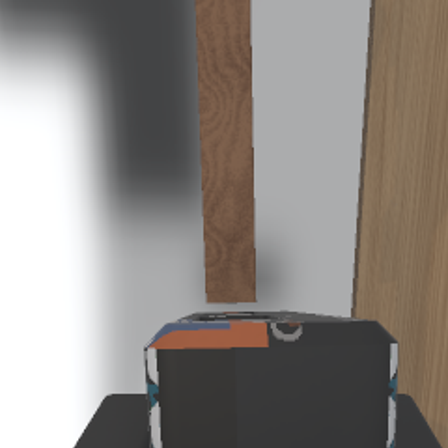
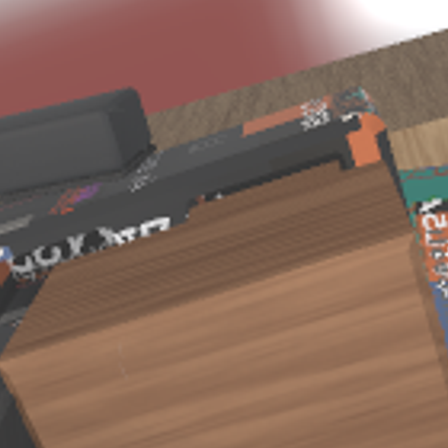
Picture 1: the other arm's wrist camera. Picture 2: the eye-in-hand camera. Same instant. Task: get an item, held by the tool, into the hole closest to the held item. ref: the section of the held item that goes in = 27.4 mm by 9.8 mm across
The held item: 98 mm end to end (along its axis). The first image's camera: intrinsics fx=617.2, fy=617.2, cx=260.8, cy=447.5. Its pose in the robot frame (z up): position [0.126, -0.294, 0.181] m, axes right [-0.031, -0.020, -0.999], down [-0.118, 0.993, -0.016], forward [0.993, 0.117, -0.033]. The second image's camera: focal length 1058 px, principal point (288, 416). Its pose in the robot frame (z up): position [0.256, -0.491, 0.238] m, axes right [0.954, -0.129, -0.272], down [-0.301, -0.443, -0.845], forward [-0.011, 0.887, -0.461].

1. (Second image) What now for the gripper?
It's lined up and straight, so guide it straight in.
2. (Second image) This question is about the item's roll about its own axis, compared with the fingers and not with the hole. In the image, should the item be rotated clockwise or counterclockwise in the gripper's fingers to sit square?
clockwise
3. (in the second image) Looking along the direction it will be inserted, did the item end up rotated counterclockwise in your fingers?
Yes
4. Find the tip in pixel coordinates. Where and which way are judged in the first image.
(230, 302)
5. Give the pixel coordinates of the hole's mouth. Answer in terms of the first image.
(230, 313)
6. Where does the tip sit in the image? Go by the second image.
(272, 210)
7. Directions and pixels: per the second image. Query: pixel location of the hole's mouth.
(272, 207)
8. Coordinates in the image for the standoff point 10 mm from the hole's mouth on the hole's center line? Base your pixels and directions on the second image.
(272, 222)
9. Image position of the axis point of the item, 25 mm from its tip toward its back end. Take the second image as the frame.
(271, 253)
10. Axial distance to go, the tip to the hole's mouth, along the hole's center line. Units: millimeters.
2.2 mm
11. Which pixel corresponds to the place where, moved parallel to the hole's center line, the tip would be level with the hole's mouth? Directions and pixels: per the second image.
(272, 207)
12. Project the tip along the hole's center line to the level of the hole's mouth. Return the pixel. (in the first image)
(230, 313)
